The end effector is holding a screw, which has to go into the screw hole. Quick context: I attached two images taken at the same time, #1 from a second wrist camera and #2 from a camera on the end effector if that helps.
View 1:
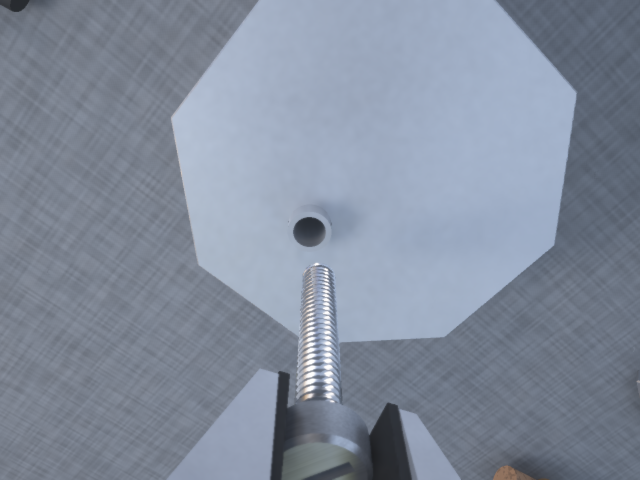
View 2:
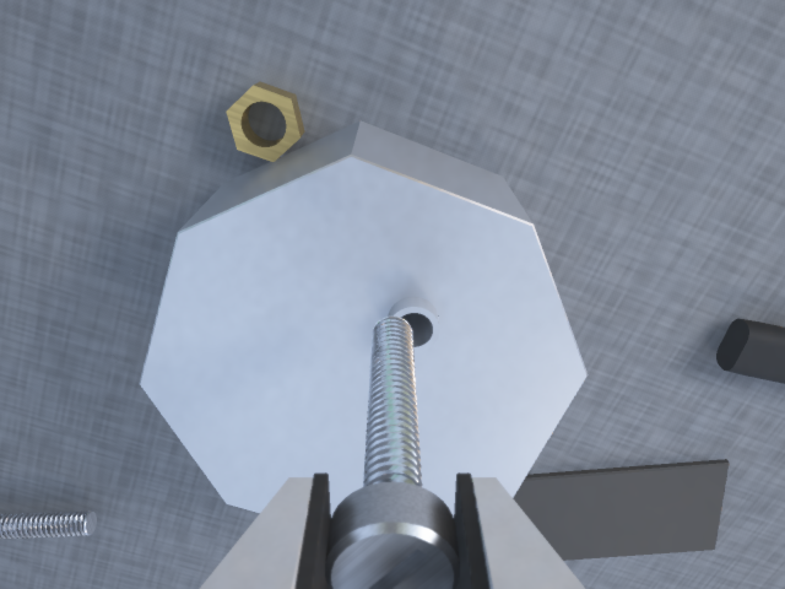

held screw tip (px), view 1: (318, 276)
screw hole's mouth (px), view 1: (309, 232)
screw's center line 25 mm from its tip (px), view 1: (318, 339)
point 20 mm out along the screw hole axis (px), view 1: (307, 269)
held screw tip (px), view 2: (392, 333)
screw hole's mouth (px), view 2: (413, 330)
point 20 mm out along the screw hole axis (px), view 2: (417, 381)
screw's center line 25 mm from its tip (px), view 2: (392, 409)
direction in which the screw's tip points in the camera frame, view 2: [0.00, -0.42, 0.91]
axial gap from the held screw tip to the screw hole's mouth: 11.1 mm
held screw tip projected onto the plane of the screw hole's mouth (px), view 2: (392, 307)
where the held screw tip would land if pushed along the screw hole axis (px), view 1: (319, 255)

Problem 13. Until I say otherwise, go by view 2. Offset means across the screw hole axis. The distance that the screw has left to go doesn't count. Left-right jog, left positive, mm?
-4.3 mm

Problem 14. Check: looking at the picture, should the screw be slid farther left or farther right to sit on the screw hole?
Farther right

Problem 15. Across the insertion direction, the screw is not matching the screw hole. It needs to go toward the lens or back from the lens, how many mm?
Back from the lens, 5.5 mm.

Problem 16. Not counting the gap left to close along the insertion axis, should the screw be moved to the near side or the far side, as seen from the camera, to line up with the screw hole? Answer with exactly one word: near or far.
far

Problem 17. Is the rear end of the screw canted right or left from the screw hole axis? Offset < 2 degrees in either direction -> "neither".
neither

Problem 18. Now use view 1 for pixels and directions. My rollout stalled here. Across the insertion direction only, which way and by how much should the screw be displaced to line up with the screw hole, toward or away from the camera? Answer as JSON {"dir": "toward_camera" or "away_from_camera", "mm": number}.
{"dir": "toward_camera", "mm": 6.5}

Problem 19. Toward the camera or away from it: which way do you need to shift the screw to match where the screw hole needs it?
Toward
